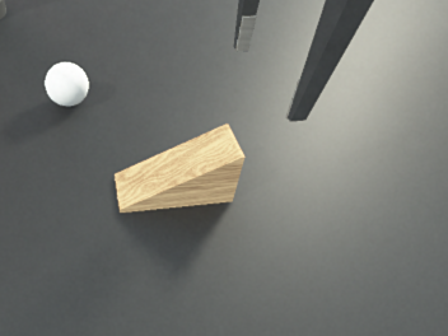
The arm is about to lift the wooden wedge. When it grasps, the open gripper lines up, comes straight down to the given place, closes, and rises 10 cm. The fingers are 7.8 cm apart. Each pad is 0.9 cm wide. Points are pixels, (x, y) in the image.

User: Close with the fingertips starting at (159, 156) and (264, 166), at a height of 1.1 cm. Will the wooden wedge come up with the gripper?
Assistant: No.
